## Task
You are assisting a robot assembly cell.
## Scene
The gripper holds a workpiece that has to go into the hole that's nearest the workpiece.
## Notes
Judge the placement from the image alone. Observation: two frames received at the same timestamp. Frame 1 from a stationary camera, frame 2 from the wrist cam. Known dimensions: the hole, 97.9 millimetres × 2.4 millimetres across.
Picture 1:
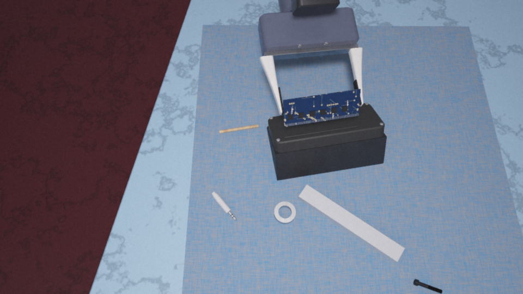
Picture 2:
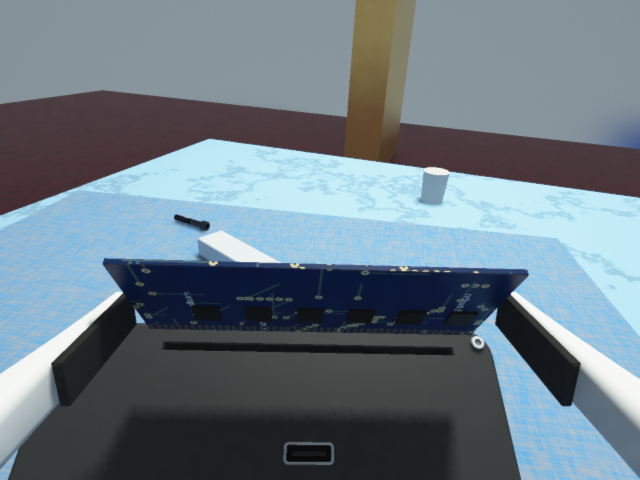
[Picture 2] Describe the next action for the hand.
It's lined up and straight, so slide it straight in.
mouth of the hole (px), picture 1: (321, 132)
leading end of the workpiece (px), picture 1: (321, 121)
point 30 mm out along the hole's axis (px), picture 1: (321, 112)
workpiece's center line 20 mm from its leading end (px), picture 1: (321, 107)
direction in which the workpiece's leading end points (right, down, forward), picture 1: [0.08, 0.80, 0.59]
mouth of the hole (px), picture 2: (309, 348)
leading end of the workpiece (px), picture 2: (312, 329)
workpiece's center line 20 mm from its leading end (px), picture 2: (316, 301)
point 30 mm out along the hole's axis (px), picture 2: (314, 312)
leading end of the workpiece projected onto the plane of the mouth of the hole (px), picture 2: (310, 349)
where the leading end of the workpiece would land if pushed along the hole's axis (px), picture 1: (321, 132)
